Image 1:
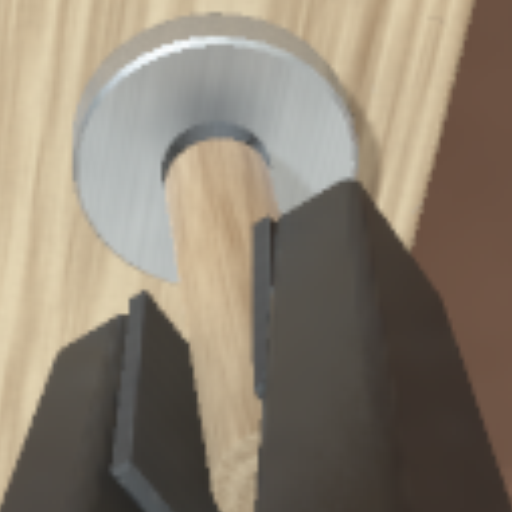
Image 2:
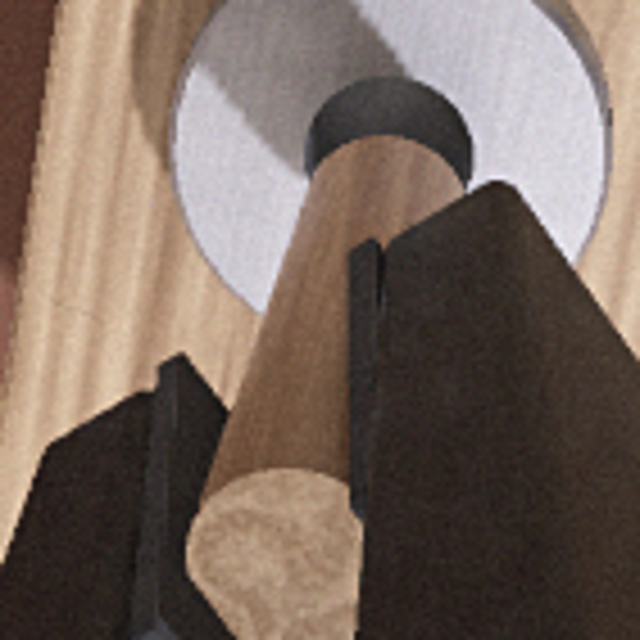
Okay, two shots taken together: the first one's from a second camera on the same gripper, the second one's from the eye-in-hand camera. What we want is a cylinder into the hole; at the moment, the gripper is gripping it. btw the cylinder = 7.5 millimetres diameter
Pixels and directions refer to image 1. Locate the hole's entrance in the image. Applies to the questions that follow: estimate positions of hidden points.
[216, 170]
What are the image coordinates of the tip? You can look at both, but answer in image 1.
[218, 186]
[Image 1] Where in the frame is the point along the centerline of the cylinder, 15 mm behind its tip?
[241, 297]
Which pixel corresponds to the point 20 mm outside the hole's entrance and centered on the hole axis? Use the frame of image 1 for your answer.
[231, 323]
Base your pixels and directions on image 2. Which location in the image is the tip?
[385, 213]
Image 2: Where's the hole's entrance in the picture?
[389, 157]
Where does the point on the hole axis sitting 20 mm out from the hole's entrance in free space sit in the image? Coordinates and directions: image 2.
[365, 313]
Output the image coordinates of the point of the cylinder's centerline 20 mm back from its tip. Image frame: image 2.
[337, 393]
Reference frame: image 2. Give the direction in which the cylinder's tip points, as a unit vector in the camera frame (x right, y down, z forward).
[0.11, -0.43, 0.90]
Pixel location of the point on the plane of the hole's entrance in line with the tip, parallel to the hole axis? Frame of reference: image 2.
[390, 181]
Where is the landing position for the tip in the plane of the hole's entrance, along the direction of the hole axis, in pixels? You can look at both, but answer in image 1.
[215, 155]
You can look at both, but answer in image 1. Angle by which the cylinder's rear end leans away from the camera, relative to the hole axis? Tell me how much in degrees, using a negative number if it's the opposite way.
-1
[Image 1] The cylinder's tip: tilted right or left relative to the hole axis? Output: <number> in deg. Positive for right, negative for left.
-3
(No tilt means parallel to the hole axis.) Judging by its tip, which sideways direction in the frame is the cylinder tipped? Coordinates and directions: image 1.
Left
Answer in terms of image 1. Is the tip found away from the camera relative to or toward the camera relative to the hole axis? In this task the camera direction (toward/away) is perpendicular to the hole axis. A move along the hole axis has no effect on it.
Toward
